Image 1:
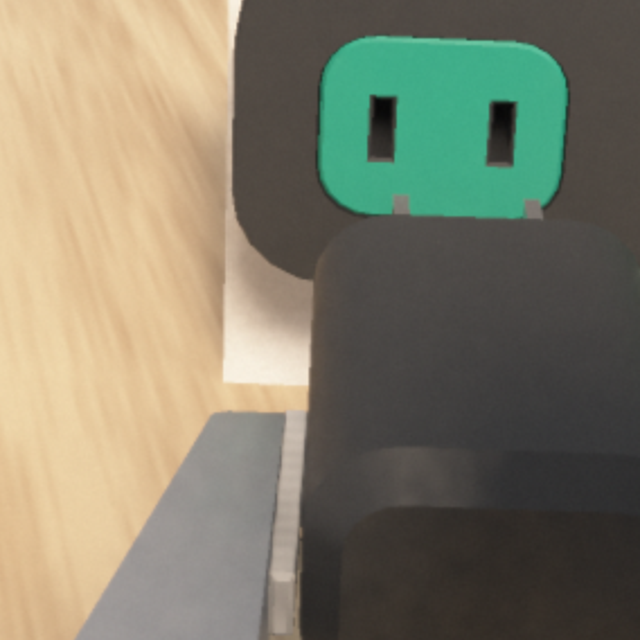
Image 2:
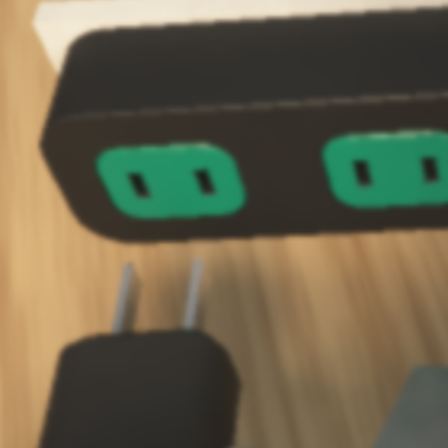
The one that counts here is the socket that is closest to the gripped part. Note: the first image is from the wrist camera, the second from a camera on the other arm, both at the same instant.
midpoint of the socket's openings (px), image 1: [441, 131]
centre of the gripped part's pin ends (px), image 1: [464, 224]
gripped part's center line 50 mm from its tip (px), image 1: [496, 523]
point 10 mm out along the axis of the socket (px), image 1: [443, 171]
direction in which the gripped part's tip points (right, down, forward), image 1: [0.00, -0.36, 0.93]
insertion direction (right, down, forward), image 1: [0.02, -0.36, 0.93]
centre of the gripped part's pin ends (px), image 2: [168, 269]
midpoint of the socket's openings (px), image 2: [171, 183]
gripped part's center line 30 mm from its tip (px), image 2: [142, 420]
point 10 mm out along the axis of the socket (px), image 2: [163, 226]
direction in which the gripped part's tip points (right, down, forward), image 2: [-0.01, -0.75, 0.66]
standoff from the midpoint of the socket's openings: 18.8 mm
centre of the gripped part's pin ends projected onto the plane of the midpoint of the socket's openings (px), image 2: [184, 188]
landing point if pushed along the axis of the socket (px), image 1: [459, 145]

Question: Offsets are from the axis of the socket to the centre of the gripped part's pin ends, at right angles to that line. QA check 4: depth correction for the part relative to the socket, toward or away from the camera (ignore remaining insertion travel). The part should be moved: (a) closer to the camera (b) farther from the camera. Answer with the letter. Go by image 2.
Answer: a

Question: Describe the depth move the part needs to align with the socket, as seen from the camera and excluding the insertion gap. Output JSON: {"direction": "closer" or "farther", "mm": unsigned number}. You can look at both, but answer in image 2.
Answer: {"direction": "closer", "mm": 0.7}

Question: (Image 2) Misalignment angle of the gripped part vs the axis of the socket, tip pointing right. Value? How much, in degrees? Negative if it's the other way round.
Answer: -1.0

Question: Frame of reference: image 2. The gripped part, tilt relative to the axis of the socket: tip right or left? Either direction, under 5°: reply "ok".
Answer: ok

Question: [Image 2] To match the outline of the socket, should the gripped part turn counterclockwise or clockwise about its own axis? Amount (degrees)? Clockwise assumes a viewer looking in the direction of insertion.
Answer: 0.0°

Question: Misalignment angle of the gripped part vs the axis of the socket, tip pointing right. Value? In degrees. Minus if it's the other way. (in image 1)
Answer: -1.1

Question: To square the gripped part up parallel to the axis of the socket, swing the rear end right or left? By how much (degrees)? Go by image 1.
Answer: left, 1.1°

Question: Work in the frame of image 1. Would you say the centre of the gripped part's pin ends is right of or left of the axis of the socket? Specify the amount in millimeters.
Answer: right, 1.8 mm
